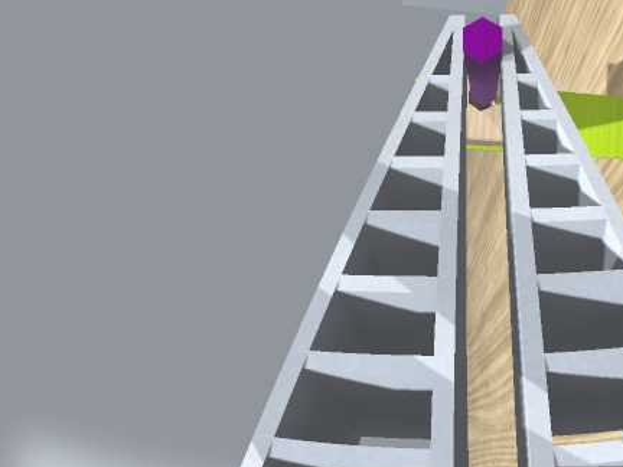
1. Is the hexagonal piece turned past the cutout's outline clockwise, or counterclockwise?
counterclockwise
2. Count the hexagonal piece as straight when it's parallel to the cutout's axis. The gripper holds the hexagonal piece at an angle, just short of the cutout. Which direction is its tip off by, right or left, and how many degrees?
Right, 9 degrees
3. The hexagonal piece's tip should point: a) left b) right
a
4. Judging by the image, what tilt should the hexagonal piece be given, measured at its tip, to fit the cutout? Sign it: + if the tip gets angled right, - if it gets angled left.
-9°
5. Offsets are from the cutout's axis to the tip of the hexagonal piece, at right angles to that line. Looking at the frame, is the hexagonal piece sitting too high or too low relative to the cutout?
Too high
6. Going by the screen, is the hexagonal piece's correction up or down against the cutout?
The correction is down on the screen.
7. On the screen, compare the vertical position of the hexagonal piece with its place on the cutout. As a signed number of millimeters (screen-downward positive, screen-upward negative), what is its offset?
-1 mm
